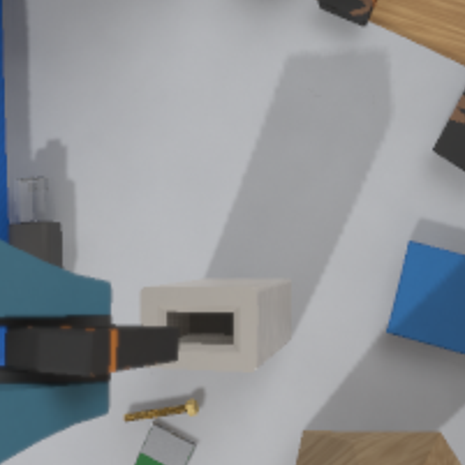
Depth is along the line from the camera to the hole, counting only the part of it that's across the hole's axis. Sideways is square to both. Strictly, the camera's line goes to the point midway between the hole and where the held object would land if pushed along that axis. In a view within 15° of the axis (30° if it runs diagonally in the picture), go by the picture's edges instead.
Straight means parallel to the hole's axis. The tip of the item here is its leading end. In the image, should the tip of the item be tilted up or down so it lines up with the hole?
up
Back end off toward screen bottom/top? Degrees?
Toward screen top, 5°
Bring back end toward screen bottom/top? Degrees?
Toward screen bottom, 5°
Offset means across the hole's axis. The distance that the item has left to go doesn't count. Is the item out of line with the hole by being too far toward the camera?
No
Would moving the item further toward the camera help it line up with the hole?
Yes
